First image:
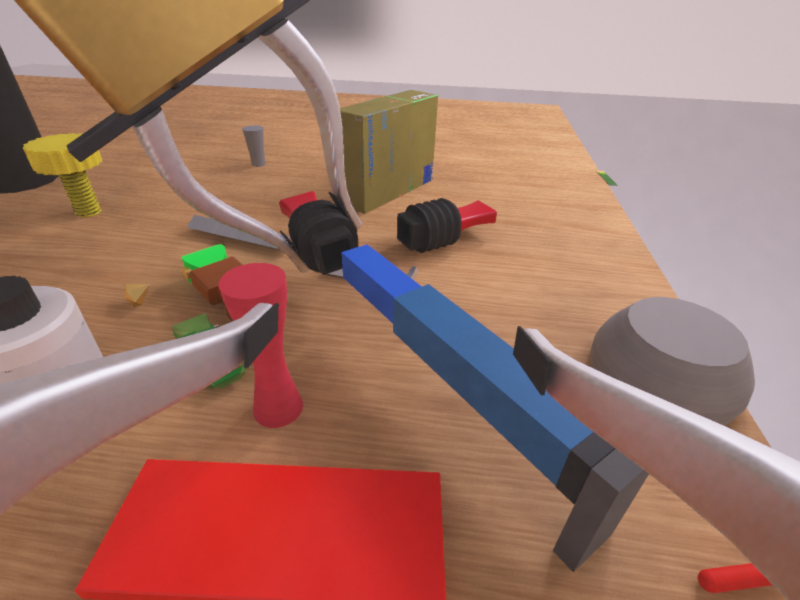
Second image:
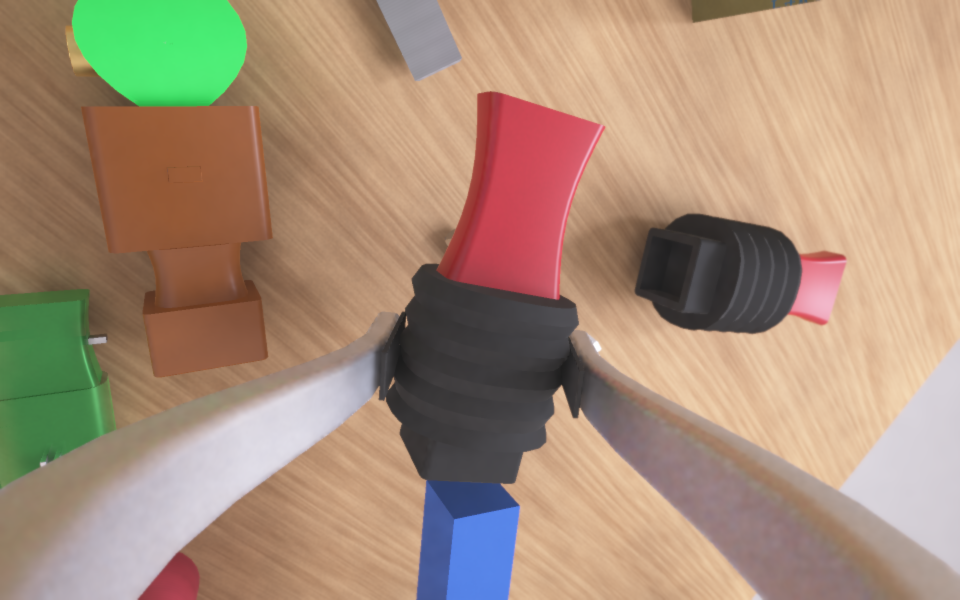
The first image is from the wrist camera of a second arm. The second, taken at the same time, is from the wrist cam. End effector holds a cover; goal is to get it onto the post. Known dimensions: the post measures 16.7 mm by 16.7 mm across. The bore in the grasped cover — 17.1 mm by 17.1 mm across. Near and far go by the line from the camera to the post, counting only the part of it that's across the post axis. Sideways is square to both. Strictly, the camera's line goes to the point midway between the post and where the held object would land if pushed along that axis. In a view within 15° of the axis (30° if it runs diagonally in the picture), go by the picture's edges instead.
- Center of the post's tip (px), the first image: (355, 261)
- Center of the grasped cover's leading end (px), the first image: (336, 254)
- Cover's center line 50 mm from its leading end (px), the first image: (310, 218)
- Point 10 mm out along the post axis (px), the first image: (346, 253)
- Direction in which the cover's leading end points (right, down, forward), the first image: [0.44, 0.54, -0.72]
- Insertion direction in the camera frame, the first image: [0.58, 0.49, -0.65]
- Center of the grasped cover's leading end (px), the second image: (455, 457)
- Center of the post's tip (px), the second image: (472, 492)
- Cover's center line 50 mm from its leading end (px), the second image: (508, 242)
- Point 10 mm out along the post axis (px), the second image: (476, 454)
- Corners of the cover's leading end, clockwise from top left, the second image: (397, 432), (482, 438), (517, 485), (420, 480)
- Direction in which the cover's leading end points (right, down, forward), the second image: [-0.24, 0.96, 0.17]
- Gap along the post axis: 10.6 mm
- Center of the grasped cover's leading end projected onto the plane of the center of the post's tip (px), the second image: (451, 499)
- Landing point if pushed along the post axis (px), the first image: (346, 262)

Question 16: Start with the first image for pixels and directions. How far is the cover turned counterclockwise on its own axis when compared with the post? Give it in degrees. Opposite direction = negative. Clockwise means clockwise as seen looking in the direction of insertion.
-7

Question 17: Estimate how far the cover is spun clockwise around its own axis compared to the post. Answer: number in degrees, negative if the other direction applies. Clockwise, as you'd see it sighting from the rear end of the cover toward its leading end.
7

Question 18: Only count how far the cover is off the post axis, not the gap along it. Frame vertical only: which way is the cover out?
Toward the bottom

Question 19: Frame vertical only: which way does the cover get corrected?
Toward the top

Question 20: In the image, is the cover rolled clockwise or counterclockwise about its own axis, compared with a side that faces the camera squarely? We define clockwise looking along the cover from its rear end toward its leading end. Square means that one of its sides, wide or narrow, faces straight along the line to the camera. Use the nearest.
Counterclockwise

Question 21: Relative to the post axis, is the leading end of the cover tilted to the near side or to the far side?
Near side

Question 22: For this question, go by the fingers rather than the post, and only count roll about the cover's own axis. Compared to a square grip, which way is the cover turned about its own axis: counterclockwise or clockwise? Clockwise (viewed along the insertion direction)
Counterclockwise

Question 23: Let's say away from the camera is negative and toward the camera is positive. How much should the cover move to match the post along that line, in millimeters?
-4.4 mm

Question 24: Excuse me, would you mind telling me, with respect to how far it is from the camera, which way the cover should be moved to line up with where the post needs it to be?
Farther from the camera

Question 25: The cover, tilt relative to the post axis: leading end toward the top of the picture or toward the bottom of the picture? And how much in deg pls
Down, 7°

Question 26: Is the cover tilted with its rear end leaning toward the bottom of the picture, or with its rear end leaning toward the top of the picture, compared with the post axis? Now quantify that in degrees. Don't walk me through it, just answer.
Up, 7°

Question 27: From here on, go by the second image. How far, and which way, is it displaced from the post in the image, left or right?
4.8 mm left
